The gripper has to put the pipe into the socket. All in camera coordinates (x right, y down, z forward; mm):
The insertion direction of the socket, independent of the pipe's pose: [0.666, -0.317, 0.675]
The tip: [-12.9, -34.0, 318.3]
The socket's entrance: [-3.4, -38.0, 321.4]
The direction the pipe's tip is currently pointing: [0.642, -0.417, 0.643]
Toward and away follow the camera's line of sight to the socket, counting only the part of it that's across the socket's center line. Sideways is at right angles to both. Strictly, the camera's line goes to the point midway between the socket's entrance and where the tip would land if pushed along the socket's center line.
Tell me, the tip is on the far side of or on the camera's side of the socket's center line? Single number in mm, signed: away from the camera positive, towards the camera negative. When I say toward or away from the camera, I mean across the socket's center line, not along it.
+4.6
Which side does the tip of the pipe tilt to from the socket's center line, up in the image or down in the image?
up
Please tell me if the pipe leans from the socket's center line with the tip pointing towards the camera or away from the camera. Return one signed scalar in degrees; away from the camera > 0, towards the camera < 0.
-1
